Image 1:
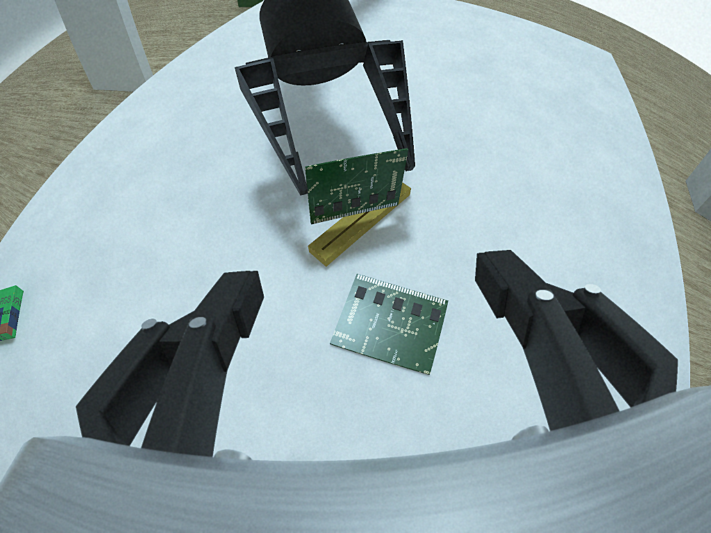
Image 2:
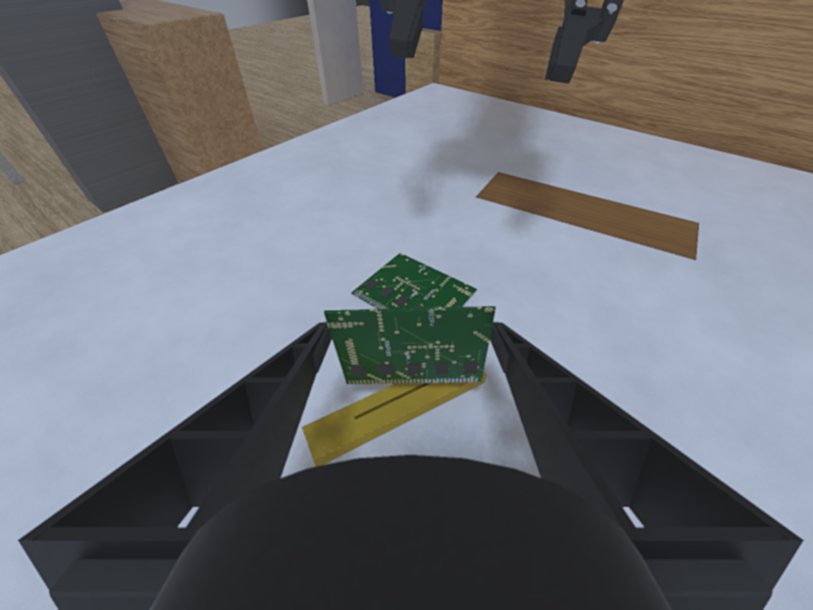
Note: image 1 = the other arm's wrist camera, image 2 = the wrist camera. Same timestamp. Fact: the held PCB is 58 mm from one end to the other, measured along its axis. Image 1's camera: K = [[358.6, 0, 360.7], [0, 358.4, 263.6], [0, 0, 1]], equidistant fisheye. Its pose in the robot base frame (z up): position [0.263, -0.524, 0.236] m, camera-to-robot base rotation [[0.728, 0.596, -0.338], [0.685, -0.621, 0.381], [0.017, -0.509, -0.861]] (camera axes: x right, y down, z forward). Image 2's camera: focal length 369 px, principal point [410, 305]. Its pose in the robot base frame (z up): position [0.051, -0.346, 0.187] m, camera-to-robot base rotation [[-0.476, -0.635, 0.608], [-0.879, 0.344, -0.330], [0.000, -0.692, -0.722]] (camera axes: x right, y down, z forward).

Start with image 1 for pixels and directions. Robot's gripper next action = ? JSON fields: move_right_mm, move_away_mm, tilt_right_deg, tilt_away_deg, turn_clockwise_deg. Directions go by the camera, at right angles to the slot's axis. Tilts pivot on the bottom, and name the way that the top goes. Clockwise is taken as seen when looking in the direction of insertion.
{"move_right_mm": -0.4, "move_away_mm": -1.3, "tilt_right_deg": -2, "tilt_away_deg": -2, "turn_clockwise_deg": -28}
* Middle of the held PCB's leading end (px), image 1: [355, 213]
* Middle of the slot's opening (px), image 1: [354, 222]
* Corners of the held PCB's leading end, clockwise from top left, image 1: [312, 222], [395, 204], [396, 205], [312, 224]
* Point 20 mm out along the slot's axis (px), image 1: [354, 206]
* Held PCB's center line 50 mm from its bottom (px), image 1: [357, 165]
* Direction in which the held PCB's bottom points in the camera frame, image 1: [-0.05, 0.54, 0.84]
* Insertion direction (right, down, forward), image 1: [-0.02, 0.51, 0.86]
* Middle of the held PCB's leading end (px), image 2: [413, 382]
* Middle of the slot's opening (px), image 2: [415, 389]
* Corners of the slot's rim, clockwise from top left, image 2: [355, 415], [466, 363], [468, 365], [357, 418]
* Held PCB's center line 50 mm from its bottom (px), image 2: [410, 321]
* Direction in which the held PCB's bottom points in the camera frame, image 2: [0.04, 0.67, 0.74]
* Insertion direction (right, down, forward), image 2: [0.00, 0.69, 0.72]
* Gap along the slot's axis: 9.2 mm
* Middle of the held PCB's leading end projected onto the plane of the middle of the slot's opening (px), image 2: [413, 391]
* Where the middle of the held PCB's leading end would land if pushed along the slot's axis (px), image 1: [355, 221]

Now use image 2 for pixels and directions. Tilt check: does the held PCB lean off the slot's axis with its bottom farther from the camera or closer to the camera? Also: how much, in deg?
Farther, 1°
